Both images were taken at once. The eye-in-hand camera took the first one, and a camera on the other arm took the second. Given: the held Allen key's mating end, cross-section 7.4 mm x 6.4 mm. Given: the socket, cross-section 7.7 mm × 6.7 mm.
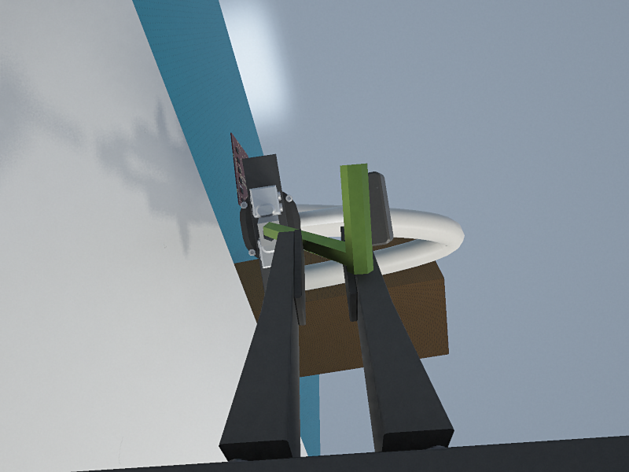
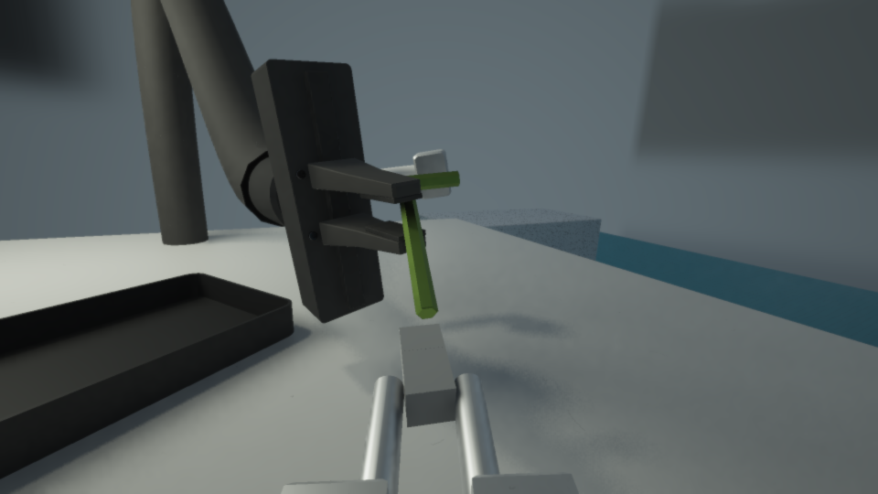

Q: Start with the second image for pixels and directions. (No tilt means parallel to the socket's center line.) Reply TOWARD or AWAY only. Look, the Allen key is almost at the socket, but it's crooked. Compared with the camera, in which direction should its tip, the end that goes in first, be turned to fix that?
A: TOWARD
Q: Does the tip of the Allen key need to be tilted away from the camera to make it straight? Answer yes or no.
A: no
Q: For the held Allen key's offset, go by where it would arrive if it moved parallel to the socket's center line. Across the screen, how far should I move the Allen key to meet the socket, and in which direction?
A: 4 mm to the left
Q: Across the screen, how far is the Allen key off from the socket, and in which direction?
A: 4 mm to the right
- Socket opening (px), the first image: (270, 233)
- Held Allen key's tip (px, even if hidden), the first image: (269, 229)
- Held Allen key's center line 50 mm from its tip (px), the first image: (320, 245)
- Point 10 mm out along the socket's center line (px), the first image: (270, 237)
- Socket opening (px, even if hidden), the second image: (419, 340)
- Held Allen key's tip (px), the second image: (427, 313)
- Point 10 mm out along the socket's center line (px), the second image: (416, 319)
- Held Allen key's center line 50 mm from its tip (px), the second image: (410, 216)
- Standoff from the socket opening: 1.2 cm
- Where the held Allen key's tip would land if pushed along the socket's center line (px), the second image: (432, 337)
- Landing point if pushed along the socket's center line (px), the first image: (269, 225)
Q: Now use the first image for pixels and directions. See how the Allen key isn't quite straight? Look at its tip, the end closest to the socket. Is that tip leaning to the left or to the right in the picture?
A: Left
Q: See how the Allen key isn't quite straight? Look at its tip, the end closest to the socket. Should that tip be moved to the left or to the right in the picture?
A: Right
